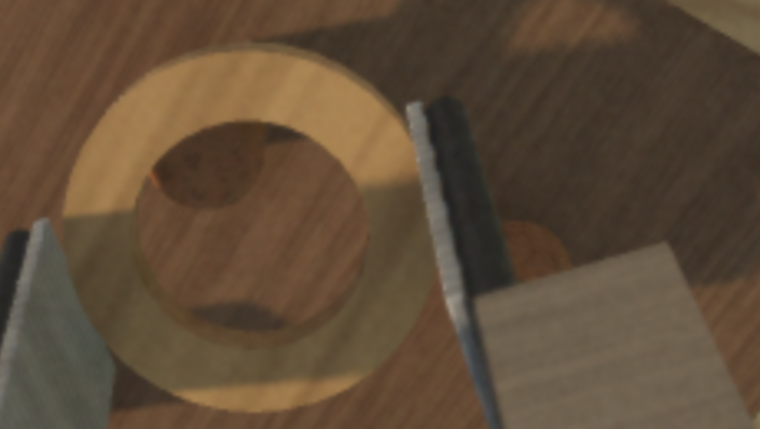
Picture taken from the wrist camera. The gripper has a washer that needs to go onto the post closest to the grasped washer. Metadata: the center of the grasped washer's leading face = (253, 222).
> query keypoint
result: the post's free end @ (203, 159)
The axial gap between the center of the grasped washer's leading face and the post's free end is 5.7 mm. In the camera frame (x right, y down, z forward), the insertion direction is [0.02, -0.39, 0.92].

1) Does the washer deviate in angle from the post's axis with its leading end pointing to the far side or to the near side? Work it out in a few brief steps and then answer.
If it were straight, the washer would be seen about 23° from end-on
It's seen about 17° from end-on
Its back end leans 23 - 17 = 6° to the near side, so its leading end points to the far side
=> Far side

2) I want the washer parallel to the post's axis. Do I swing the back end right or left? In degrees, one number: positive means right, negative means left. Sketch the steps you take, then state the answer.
Leading end at (253, 222)
10 mm back along its center line: (246, 250)
If it were straight, that would be at (250, 262)
The difference has a component of 5.3 px left
At about 10.21 px/mm, that's 5.3 / 10.21 = 0.5 mm
Its back end leans asin(0.5 / 10) = 3° that way, so its leading end points right
=> 3

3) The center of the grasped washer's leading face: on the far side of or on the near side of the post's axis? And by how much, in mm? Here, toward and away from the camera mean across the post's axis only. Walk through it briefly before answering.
Leading end at (253, 222), post at (203, 159)
Gap along the axis ≈ 5.7 mm
Pushed straight on, it lands at (254, 201)
Its miss has a component of 36.5 px to the far side
Scale that way ≈ 8.72 px/mm
Offset = 36.5 / 8.72 = 4.2 mm
=> 4.2 mm to the far side
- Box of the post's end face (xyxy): [156, 114, 250, 202]
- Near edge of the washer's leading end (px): (273, 43)
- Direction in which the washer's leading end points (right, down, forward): [0.06, -0.27, 0.96]
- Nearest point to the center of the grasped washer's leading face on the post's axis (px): (200, 179)
